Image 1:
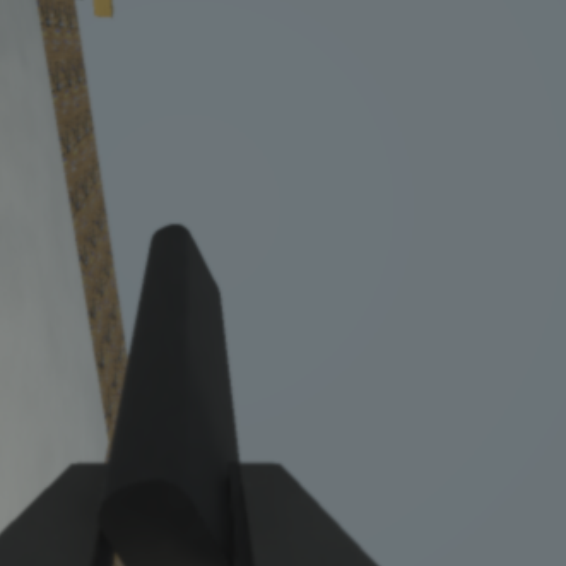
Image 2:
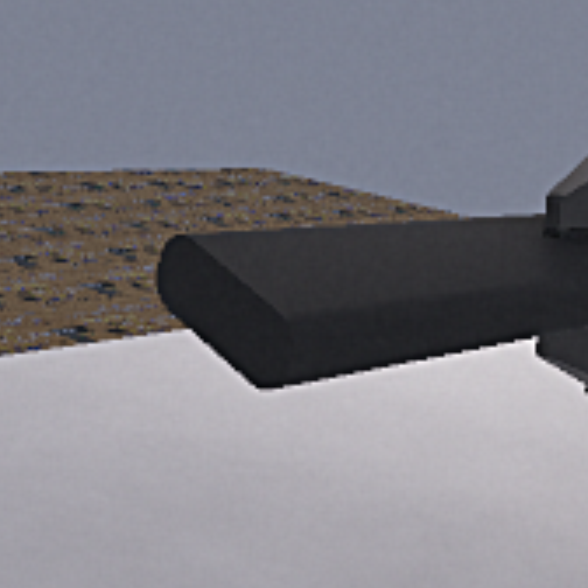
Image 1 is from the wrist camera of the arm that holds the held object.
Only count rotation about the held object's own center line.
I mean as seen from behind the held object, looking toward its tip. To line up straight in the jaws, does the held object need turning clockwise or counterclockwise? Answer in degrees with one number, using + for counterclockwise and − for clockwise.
-26
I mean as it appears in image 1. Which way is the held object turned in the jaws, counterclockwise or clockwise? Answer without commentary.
Counterclockwise
